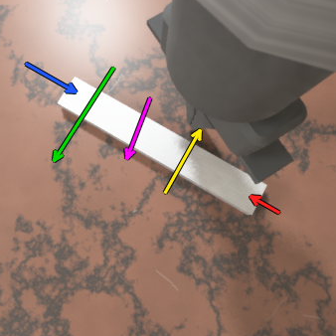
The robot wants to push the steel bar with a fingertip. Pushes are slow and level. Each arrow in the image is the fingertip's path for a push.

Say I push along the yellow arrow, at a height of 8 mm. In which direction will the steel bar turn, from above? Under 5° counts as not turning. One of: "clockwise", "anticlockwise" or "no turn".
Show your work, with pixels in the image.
The push goes from (165, 192) to (200, 130).
In the image, it goes mostly up.
The center of mass is at (158, 144).
The push's line passes right of the center of mass.
Pushing up, right of the center of mass, turns it counterclockwise.
Answer: anticlockwise
